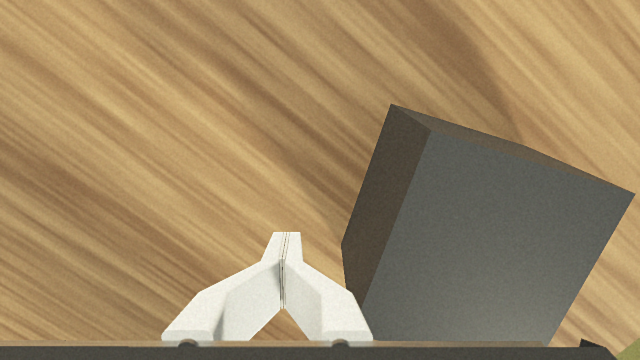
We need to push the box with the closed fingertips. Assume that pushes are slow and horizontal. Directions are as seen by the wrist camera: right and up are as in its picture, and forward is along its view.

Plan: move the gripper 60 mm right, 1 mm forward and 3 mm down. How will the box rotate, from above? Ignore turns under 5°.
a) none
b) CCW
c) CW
b
